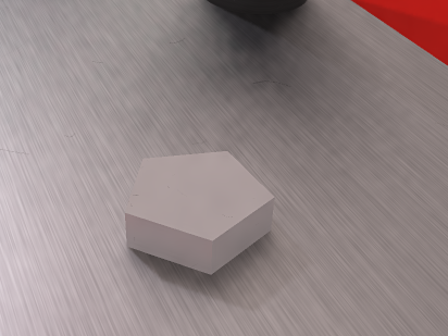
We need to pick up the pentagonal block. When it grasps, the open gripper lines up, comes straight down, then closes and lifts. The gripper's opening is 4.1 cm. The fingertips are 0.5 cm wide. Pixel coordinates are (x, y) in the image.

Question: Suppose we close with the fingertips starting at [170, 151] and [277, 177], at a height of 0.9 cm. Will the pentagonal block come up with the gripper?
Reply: No
